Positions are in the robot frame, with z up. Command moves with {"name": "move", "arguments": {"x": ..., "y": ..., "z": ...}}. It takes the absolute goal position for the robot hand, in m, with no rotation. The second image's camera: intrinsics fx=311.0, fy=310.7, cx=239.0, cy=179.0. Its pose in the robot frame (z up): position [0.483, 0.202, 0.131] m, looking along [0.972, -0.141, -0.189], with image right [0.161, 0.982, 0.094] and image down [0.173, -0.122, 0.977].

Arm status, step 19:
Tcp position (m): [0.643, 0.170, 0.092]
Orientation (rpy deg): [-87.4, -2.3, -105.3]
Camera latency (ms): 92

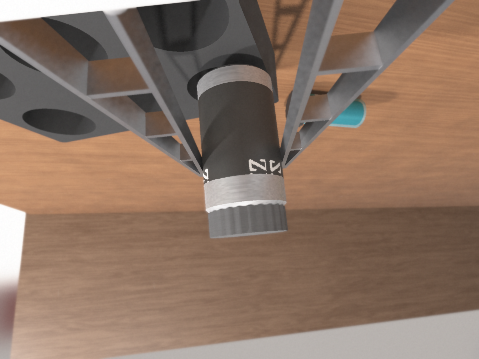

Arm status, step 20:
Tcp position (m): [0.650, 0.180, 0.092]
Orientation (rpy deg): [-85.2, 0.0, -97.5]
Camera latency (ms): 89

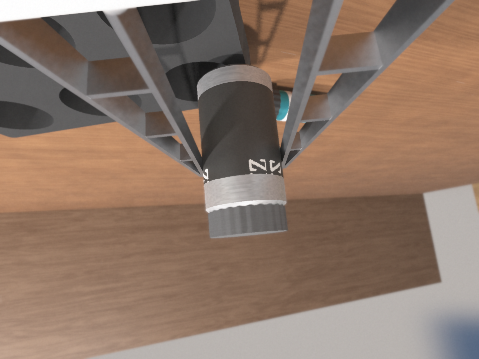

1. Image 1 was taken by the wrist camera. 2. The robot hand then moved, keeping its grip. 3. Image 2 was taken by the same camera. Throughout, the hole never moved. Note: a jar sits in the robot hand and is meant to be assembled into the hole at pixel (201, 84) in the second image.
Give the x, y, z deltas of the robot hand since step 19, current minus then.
[0.007, 0.010, 0.000]

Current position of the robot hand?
[0.650, 0.180, 0.092]

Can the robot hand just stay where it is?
{"name": "move", "arguments": {"x": 0.650, "y": 0.180, "z": 0.092}}

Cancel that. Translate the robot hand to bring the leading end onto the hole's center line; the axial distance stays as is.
{"name": "move", "arguments": {"x": 0.660, "y": 0.159, "z": 0.092}}
